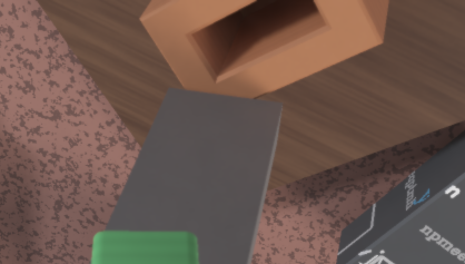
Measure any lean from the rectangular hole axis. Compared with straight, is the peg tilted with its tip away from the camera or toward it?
It's tilted with its tip away from the camera.
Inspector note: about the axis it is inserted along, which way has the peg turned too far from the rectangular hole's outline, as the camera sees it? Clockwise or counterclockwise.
clockwise
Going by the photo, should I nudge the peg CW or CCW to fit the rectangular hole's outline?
Nudge it 35° CCW.
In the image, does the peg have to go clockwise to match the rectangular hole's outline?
No.
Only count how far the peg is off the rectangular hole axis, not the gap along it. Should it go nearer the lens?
Yes
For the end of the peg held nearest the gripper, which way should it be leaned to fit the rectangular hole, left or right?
left
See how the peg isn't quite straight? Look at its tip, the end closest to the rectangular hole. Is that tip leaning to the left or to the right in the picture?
Left
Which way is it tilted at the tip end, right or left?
left
